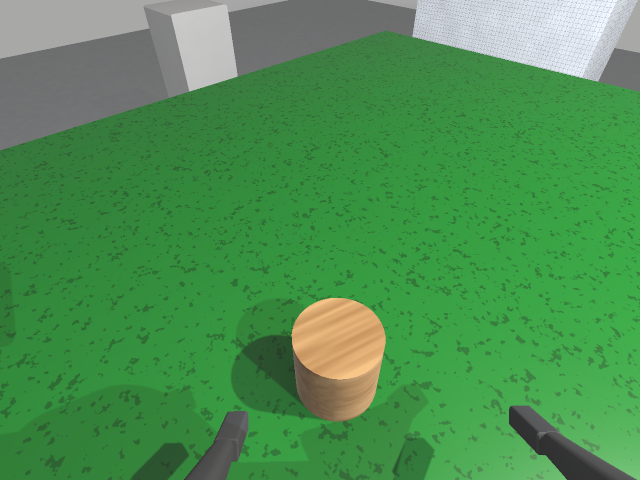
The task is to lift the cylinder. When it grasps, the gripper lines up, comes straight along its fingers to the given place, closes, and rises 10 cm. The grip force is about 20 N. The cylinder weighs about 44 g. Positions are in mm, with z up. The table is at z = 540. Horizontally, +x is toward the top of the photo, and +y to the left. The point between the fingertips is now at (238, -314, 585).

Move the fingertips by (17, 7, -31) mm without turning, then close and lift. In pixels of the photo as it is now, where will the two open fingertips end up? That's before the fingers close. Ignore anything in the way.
(248, 411) and (462, 407)

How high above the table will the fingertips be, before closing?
13 mm

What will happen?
A finger catches its edge, and pushes it aside.

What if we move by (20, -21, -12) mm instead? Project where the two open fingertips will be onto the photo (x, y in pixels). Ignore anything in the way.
(303, 385) and (529, 381)
